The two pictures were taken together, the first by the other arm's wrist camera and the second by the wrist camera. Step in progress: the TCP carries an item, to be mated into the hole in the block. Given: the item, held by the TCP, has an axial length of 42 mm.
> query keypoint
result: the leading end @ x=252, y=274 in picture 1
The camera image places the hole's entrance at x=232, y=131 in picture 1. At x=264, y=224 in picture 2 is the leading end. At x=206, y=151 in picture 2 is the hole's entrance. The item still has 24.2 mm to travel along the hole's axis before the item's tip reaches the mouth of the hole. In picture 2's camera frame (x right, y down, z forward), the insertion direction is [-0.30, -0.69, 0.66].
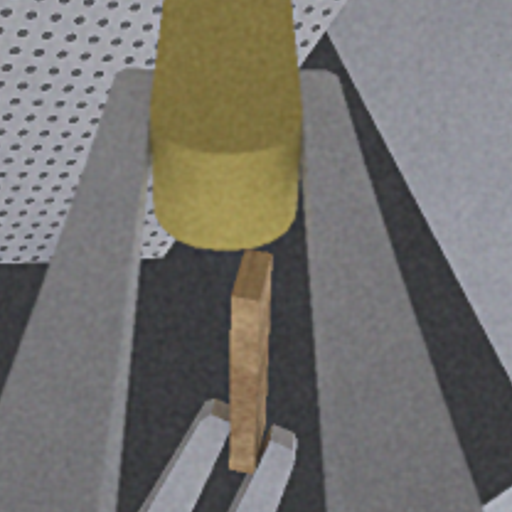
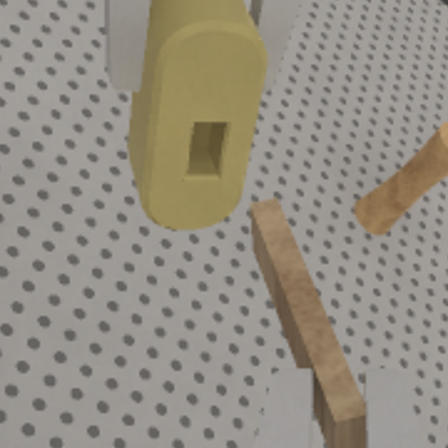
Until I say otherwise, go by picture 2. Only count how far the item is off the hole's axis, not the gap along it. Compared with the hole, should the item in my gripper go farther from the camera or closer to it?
It should go farther from the camera.

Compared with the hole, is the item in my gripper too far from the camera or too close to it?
It's too close to the camera.

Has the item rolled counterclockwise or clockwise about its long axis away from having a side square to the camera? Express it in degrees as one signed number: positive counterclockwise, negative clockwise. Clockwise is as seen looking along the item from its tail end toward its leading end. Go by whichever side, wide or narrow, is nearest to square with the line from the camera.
-13.3

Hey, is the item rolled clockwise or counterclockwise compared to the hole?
Counterclockwise

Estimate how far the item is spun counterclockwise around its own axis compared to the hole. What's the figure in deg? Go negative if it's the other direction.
+12.8
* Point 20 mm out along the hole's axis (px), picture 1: x=230, y=234
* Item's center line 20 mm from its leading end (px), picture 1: x=249, y=362
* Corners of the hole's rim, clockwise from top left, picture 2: x=194, y=124, x=227, y=124, x=218, y=177, x=186, y=177
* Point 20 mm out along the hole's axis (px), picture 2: x=233, y=227
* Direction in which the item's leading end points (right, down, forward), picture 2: [-0.31, -0.69, 0.65]
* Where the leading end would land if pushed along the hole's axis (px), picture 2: x=228, y=132
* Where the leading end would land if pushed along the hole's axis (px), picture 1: x=256, y=150

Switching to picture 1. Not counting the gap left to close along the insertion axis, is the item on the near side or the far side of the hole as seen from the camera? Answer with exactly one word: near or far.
near

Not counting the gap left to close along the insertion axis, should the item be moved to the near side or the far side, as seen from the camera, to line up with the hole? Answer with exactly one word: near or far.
far
